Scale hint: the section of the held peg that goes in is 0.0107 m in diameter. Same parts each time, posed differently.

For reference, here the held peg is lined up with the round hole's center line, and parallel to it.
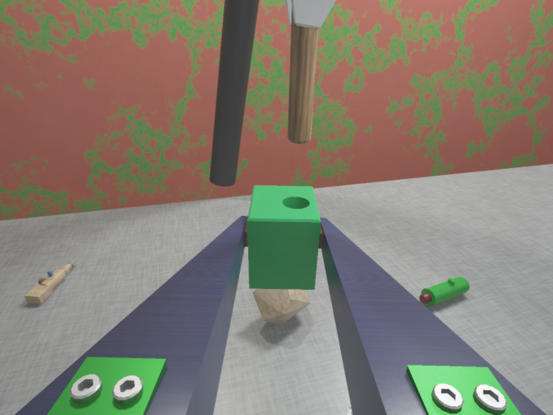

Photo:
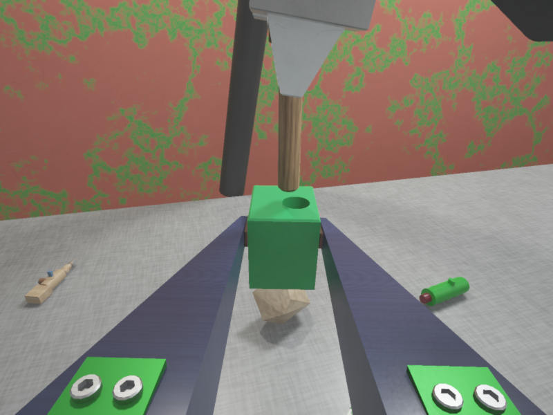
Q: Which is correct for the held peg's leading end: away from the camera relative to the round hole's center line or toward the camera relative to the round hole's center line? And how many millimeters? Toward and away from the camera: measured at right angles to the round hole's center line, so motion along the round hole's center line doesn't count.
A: away, 2.1 mm
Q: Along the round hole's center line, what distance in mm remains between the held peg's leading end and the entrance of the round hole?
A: 6.0 mm

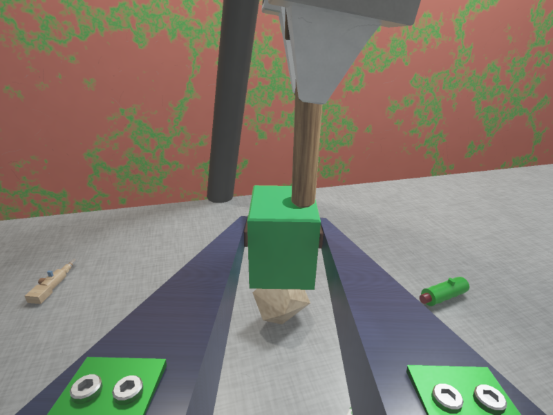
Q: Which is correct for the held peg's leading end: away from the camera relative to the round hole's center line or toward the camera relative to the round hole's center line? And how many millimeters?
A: toward, 14.7 mm
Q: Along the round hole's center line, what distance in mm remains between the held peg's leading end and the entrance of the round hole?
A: 6.8 mm

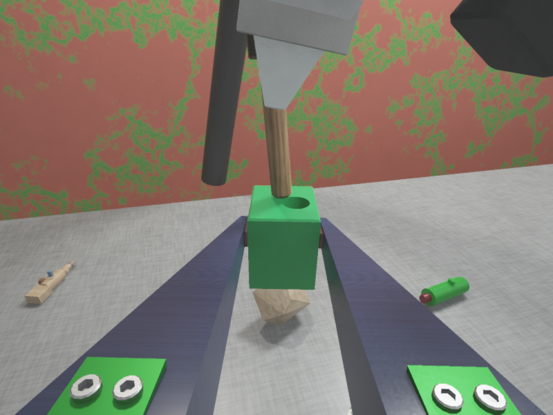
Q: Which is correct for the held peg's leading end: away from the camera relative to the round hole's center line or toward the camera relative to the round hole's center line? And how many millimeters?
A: away, 5.2 mm
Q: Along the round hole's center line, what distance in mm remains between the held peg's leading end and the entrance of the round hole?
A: 0.8 mm

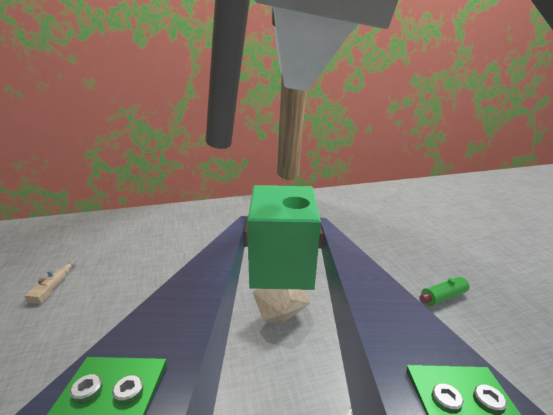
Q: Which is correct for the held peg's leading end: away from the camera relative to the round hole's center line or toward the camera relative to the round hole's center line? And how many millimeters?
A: away, 4.2 mm
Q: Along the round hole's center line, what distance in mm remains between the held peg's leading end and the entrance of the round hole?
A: 12.6 mm

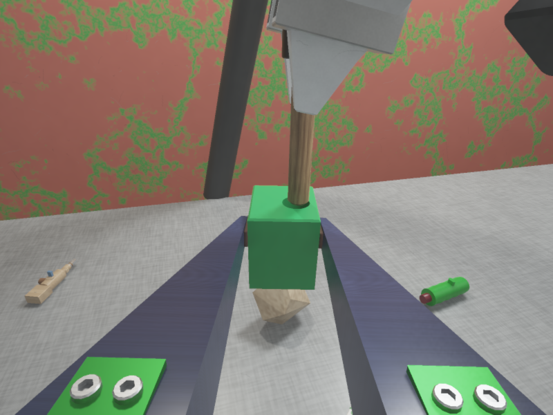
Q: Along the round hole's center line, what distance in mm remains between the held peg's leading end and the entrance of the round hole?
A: 0.2 mm

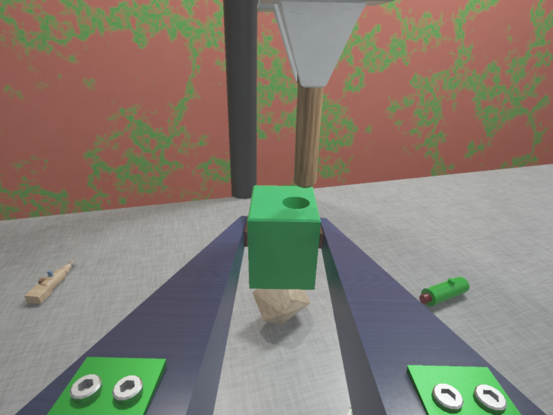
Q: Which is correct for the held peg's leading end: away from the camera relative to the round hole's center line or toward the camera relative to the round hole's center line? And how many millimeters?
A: toward, 1.7 mm
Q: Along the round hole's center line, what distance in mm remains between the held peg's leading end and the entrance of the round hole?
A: 10.6 mm

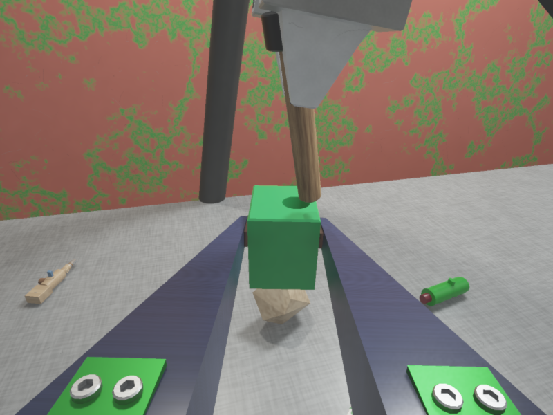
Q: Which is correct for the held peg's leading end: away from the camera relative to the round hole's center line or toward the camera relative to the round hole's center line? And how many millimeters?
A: toward, 7.8 mm
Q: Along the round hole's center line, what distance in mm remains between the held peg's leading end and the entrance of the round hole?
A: 6.5 mm
